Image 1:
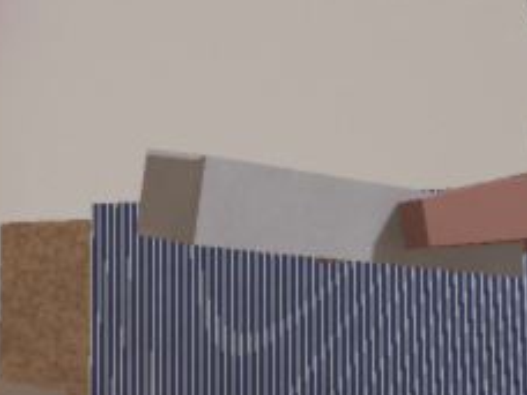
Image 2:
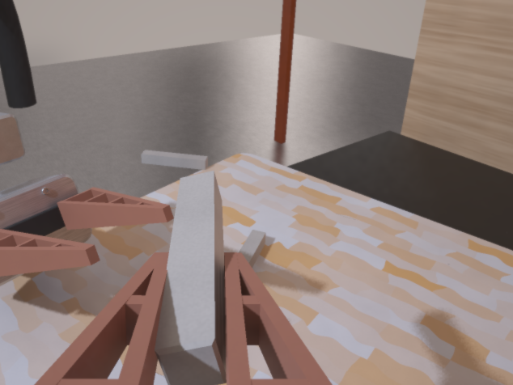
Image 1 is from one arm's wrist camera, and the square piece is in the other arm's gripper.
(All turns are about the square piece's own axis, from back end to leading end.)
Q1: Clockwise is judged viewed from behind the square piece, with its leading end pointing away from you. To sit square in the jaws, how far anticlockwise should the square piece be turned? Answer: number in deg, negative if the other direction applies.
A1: -14
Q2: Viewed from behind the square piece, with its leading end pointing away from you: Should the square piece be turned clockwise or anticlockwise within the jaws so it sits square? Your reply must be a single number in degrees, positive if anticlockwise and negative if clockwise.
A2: -14
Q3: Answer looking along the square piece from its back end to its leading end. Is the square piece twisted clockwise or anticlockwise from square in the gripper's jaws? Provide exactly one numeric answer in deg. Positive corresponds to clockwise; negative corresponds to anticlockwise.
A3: -14
